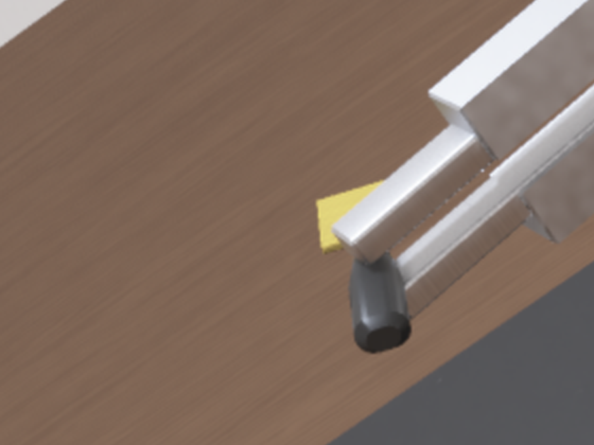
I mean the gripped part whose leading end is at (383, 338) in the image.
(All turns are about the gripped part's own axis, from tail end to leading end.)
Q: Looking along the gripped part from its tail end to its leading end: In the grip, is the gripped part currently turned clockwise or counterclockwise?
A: counterclockwise

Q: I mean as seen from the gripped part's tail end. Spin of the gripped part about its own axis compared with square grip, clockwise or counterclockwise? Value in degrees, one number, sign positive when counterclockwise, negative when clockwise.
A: 17

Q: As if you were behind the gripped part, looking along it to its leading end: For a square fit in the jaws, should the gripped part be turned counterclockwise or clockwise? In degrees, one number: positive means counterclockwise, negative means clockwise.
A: -17

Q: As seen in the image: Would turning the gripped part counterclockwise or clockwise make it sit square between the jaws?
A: counterclockwise
